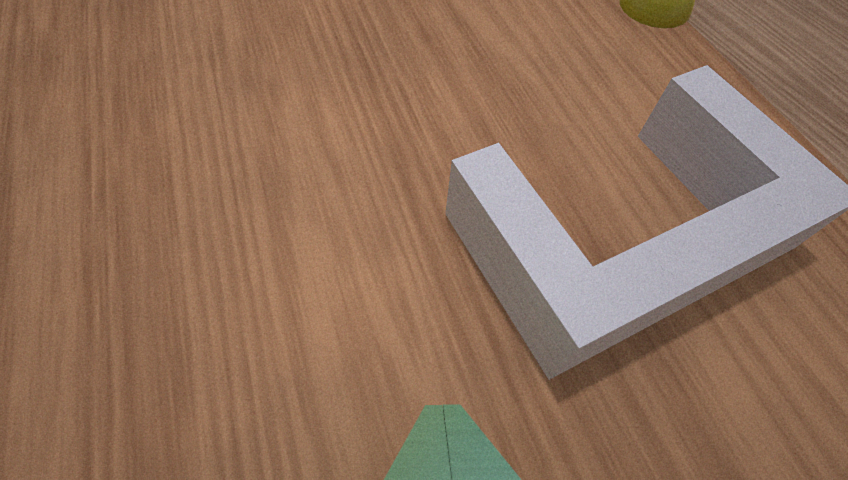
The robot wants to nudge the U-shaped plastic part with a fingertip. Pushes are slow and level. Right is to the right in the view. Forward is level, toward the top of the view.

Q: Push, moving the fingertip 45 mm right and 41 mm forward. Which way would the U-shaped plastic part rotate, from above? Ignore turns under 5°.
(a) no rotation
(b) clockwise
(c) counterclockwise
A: a

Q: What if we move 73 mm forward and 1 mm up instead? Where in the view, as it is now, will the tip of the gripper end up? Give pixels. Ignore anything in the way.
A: (438, 210)

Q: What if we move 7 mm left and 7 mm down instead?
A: (417, 427)
